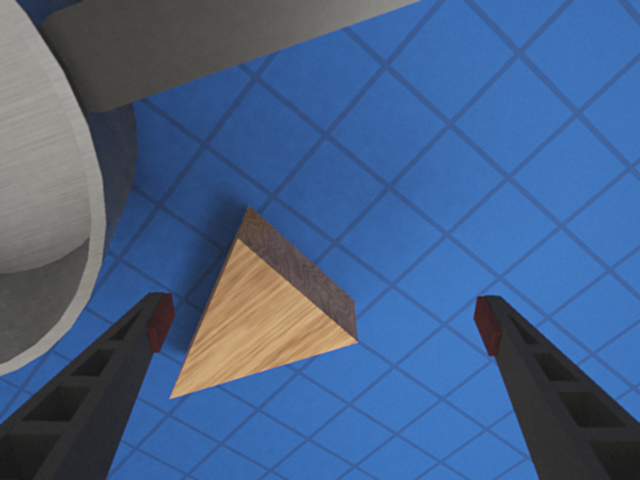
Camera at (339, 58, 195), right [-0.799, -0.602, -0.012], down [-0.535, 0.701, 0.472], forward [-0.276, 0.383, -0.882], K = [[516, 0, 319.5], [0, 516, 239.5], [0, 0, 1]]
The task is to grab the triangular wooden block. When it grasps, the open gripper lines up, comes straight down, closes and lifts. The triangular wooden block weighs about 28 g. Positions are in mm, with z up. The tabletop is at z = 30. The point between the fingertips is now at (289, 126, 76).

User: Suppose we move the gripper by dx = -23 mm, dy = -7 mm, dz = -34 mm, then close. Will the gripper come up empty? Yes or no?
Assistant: Yes

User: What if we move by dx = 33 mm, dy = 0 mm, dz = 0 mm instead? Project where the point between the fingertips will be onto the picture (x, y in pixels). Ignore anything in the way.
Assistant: (222, 241)

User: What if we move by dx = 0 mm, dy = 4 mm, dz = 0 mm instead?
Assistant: (315, 314)

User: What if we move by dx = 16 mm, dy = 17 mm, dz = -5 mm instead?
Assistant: (243, 306)

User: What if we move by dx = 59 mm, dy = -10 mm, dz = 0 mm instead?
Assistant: (154, 154)

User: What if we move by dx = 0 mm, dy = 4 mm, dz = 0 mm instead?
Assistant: (315, 313)
